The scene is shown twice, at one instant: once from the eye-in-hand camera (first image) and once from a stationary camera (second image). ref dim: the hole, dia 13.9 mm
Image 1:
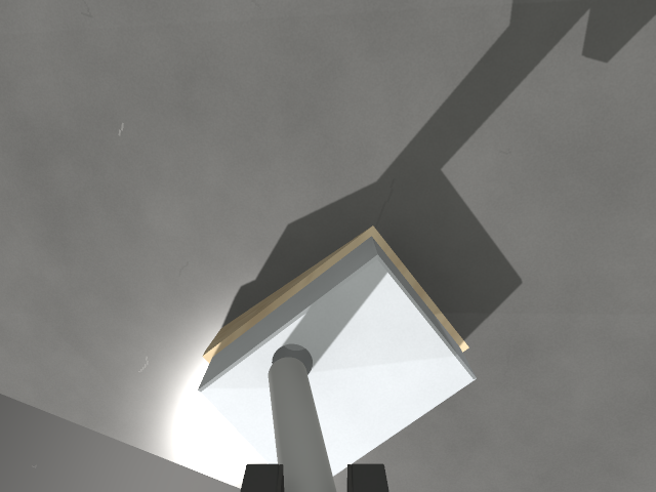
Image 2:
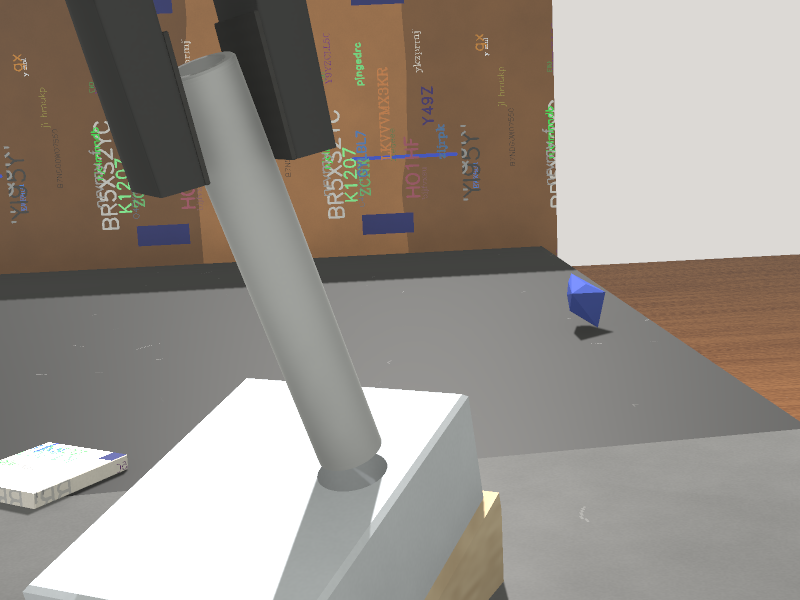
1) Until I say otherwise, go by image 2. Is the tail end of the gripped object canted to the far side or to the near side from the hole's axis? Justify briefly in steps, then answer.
If it were straight, the gripped object would be seen about 59° from end-on
It's seen about 58° from end-on
Its tail end leans 59 - 58 = 1° to the near side, so its leading end points to the far side
Answer: Near side
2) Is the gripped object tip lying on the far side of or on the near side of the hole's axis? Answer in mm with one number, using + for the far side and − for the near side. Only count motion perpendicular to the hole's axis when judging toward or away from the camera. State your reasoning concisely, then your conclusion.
Image 2: leading end at (350,449), hole at (352,470)
Image 1: leading end at (287,374), hole at (292,362)
Let g be the gap along the axis, d the offset away from image 2's camera, and s the offset to the right in image 2
s ≈ 0.4 mm
In image 2 it looks 4.1 mm out along the axis: 0.85 g + 0.53 d = 4.1
In image 1 it looks 4.1 mm out along the axis: 0.44 g + 0.88 d - 0.18 s = 4.1
Solving: g = 2.7 mm, d = 3.4 mm
Answer: +3.4
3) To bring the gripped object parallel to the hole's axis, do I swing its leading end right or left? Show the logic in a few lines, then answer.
Leading end at (350,449)
50 mm back along its center line: (261,226)
If it were straight, that would be at (302,212)
The difference has a component of 42.6 px left
At about 5.62 px/mm, that's 42.6 / 5.62 = 7.6 mm
Its tail end leans asin(7.6 / 50) = 9° that way, so its leading end points right
Answer: Left
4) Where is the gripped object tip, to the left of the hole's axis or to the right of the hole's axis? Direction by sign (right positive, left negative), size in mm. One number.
+0.4
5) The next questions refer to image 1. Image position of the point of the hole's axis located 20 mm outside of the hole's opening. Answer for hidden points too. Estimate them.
(288,391)
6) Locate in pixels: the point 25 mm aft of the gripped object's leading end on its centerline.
(294,415)
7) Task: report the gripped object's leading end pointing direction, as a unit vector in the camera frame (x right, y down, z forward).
[-0.15, -0.29, 0.95]
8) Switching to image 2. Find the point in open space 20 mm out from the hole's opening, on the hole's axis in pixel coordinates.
(334,381)
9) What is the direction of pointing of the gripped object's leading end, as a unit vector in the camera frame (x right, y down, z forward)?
[0.30, 0.85, 0.43]
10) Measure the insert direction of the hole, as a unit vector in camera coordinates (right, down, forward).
[0.15, 0.91, 0.39]
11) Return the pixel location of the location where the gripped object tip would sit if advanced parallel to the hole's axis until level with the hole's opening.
(352,461)
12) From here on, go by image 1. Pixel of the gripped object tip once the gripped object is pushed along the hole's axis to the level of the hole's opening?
(288,370)
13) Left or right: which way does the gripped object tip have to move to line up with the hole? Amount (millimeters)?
1.1 mm right
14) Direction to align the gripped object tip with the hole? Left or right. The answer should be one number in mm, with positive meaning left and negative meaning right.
-1.1
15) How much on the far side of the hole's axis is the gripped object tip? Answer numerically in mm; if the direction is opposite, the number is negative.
+3.2
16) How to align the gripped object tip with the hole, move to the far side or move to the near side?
Near side
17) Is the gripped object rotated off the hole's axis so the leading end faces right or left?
Left
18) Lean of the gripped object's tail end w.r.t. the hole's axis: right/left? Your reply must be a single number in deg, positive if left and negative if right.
-9
